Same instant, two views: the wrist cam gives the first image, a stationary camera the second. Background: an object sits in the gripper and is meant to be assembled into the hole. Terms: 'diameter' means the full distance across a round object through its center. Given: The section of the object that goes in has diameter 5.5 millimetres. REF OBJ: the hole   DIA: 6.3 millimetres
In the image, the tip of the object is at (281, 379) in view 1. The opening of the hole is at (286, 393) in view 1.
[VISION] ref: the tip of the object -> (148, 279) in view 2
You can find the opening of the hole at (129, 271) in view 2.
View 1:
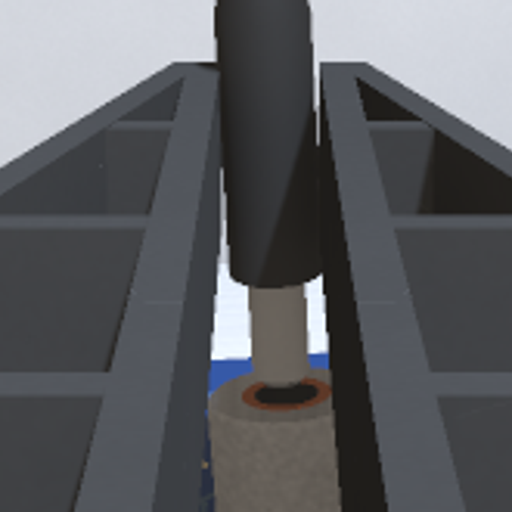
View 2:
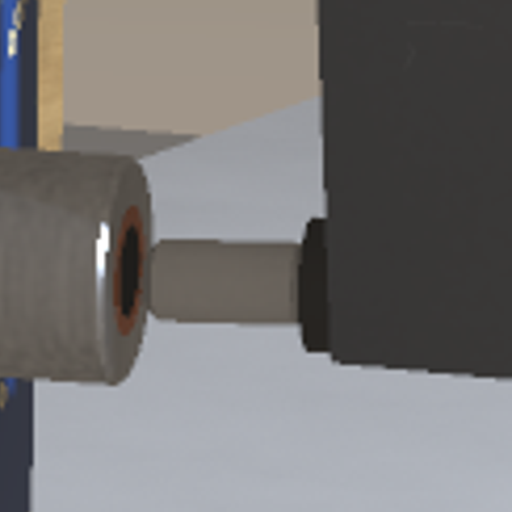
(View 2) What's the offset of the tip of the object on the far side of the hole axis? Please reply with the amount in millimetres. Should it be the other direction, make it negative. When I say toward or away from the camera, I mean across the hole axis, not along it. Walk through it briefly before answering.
View 2: tip at (148, 279), hole at (129, 271)
View 1: tip at (281, 379), hole at (286, 393)
Let g be the gap along the axis, d the offset away from view 2's camera, and s the offset downward in view 2
s ≈ 0.5 mm
In view 2 it looks 1.3 mm out along the axis: 0.98 g + 0.22 d = 1.3
In view 1 it looks -0.4 mm across the axis (right is positive): -0.98 d + 0.21 s = -0.4
Solving: g = 1.2 mm, d = 0.5 mm
Answer: 0.5

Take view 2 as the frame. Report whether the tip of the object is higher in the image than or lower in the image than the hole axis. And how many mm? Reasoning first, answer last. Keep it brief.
Tip at (148, 279), hole at (129, 271)
Gap along the axis ≈ 1.2 mm
Pushed straight in, it lands at (130, 278)
Its miss has a component of 7.1 px toward the bottom of the picture
Scale that way ≈ 15.07 px/mm
Offset = 7.1 / 15.07 = 0.5 mm
Answer: lower, 0.5 mm
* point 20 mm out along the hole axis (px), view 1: (272, 192)
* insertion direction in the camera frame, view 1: [0.07, 0.97, 0.25]
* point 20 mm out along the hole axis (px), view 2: (427, 291)
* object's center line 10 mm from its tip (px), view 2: (295, 284)
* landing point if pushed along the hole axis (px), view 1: (282, 391)

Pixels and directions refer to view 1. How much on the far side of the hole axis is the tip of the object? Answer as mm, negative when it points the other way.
0.6
